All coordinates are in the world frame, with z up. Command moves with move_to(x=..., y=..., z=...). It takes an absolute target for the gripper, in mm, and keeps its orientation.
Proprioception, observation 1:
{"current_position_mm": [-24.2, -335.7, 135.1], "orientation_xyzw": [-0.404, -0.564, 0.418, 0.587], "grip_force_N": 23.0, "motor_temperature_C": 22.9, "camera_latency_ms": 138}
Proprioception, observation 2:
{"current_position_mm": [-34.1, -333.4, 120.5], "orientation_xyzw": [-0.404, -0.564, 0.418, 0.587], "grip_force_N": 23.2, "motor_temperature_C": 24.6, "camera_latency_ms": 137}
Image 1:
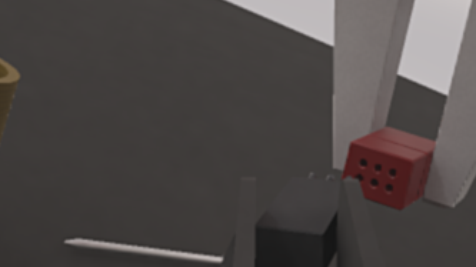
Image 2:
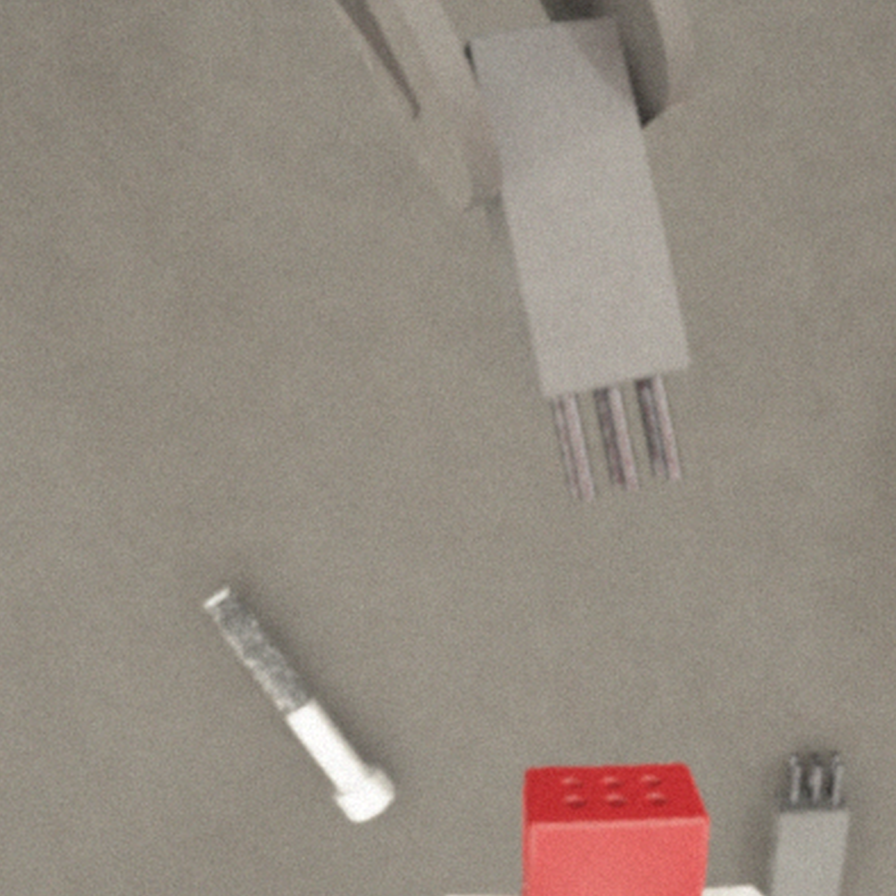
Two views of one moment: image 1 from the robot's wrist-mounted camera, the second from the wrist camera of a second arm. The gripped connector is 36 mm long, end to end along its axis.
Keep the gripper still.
move_to(x=-34.1, y=-333.4, z=120.5)
